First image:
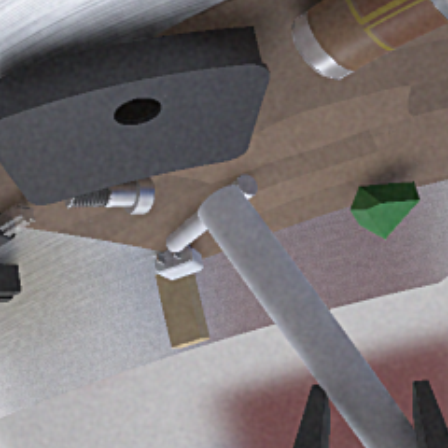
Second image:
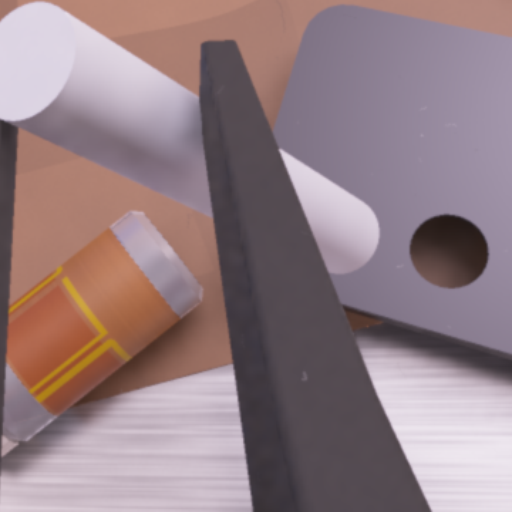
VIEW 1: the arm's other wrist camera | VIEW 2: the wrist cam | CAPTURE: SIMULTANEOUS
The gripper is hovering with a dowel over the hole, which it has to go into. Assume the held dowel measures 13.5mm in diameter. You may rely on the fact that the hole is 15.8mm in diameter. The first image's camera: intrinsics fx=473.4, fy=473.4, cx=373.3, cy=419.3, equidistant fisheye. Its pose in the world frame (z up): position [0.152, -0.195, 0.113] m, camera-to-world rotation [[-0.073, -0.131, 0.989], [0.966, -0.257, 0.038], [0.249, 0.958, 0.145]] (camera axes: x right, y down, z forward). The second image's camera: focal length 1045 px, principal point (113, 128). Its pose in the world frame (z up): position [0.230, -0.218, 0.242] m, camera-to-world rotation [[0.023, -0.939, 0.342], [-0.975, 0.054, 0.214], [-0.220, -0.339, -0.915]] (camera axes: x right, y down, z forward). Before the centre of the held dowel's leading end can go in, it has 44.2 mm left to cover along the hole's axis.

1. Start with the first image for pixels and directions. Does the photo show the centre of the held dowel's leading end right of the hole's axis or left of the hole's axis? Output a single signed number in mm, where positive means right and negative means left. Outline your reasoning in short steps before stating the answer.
Tip at (218, 201), hole at (137, 111)
Gap along the axis ≈ 44.2 mm
Pushed straight in, it lands at (194, 77)
Its miss has a component of 61.6 px right
Scale that way ≈ 3.23 px/mm
Offset = 61.6 / 3.23 = 19.1 mm
=> 19.1
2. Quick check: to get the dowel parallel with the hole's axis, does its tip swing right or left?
Right
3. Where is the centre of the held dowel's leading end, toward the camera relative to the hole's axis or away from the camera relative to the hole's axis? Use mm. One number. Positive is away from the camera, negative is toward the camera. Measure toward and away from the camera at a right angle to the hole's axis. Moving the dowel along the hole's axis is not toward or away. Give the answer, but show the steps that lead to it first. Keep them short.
The first image: tip at (218, 201), hole at (137, 111)
The second image: tip at (341, 234), hole at (448, 250)
Let g be the gap along the axis, d the offset away from the first image's camera, and s the offset to the right in the first image
s ≈ 19.1 mm
In the first image it looks 28.9 mm out along the axis: 0.82 g + 0.57 d - 0.04 s = 28.9
In the second image it looks -3.1 mm out along the axis: 0.24 g + 0.96 d - 0.12 s = -3.1
Solving: g = 44.5 mm, d = -12.0 mm
=> -12.0
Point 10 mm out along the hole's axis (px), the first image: (140, 136)
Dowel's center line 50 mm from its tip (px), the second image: (196, 155)
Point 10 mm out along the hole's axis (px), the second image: (452, 239)
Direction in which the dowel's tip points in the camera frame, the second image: [0.56, 0.29, 0.78]
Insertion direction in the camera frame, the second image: [0.22, 0.34, 0.91]
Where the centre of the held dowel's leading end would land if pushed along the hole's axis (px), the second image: (345, 286)
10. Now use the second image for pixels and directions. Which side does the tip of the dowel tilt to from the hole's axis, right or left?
Right
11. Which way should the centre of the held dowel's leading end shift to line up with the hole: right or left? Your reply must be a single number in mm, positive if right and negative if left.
21.6
